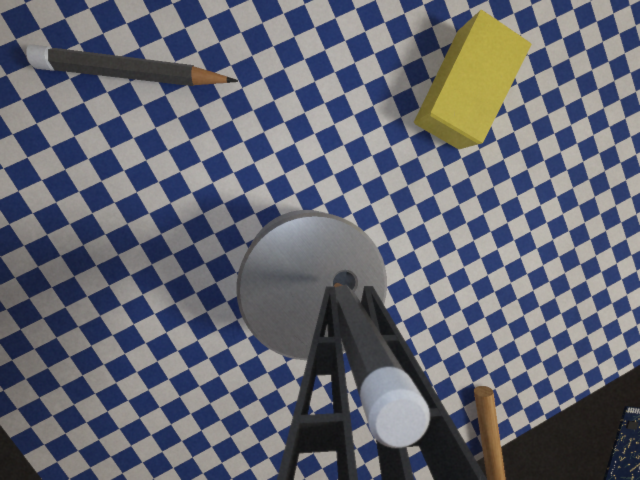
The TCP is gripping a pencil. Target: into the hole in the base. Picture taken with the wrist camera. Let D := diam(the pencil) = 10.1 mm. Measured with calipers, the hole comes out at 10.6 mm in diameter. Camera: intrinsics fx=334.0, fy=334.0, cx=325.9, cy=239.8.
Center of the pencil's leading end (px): [335, 283]
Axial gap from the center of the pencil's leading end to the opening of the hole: 6 mm

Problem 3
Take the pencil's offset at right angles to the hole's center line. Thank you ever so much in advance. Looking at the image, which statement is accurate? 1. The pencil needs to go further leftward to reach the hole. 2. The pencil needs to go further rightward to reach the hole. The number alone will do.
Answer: 2

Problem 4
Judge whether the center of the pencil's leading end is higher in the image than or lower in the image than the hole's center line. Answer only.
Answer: Higher

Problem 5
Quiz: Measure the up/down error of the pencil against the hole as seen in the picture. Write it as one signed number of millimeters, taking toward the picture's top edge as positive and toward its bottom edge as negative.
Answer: +2 mm
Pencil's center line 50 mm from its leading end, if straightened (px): [366, 325]
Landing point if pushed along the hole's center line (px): [333, 280]

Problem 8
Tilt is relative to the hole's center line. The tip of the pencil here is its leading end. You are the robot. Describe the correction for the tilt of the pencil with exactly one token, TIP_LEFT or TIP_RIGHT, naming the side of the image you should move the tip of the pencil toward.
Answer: TIP_LEFT

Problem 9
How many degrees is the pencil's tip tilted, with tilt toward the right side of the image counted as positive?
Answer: 4°
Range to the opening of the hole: 15.4 cm

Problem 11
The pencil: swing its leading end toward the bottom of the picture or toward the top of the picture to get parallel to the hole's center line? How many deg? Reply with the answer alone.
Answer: Up, 1°
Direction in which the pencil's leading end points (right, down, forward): [-0.08, -0.11, 0.99]
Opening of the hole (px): [344, 283]
